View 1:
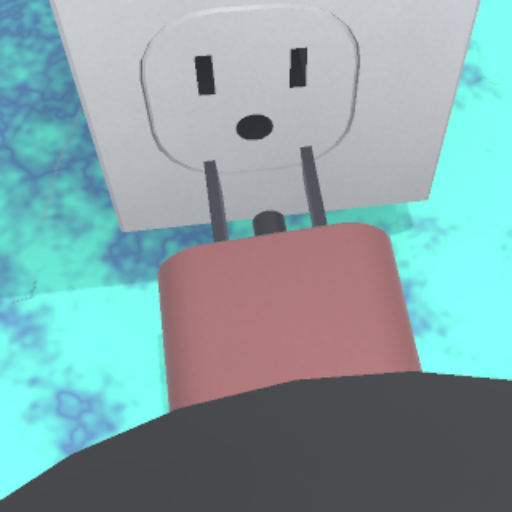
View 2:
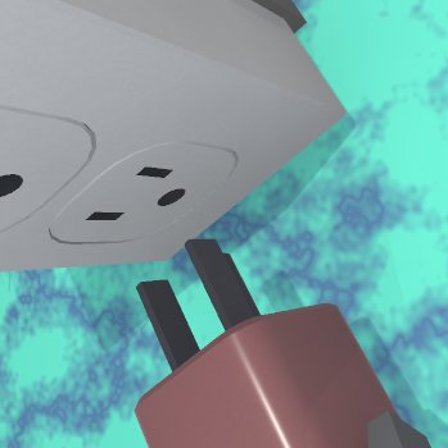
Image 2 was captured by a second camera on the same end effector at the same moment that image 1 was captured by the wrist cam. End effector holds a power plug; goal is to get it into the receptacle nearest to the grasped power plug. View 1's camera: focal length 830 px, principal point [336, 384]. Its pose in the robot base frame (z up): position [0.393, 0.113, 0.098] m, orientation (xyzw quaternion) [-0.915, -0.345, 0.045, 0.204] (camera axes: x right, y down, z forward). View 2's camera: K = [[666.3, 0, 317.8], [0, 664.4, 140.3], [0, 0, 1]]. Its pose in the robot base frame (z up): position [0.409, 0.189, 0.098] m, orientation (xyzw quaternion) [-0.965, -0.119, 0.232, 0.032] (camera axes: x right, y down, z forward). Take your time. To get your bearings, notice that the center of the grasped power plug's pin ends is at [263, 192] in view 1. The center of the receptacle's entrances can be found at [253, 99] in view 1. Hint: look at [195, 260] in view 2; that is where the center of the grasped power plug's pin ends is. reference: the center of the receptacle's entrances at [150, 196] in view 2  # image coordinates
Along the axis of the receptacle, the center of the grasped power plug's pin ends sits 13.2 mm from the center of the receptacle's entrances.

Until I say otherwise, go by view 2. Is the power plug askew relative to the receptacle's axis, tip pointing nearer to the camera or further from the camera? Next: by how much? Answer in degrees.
2 degrees further
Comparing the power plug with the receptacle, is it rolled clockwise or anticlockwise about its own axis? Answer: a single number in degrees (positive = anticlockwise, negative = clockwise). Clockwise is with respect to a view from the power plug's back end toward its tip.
4
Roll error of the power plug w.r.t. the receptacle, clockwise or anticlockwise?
anticlockwise
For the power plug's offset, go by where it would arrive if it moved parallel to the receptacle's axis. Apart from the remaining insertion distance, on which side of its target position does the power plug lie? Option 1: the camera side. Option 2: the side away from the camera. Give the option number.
2
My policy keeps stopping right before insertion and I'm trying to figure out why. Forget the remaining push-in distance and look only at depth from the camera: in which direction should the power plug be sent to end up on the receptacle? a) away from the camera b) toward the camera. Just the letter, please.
b
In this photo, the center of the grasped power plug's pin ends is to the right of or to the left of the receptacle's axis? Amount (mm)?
2 mm right
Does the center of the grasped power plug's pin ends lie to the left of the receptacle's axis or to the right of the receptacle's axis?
right
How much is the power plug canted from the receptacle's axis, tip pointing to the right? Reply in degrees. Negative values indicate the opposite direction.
2
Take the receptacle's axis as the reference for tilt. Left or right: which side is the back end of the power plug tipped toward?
Left
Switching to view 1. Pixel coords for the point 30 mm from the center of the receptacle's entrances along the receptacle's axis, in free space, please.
[283, 280]
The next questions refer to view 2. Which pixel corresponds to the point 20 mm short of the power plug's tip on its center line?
[246, 365]
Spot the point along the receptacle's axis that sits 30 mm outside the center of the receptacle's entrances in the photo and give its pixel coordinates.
[228, 349]
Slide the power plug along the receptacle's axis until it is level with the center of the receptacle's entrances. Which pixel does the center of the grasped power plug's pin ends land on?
[163, 197]
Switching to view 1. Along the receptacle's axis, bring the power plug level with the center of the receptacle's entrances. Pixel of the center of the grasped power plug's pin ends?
[252, 118]
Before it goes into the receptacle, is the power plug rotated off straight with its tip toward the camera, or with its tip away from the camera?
It's rotated with its tip away from the camera.
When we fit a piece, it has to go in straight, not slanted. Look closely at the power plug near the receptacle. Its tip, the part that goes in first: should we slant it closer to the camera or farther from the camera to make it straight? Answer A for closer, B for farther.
A
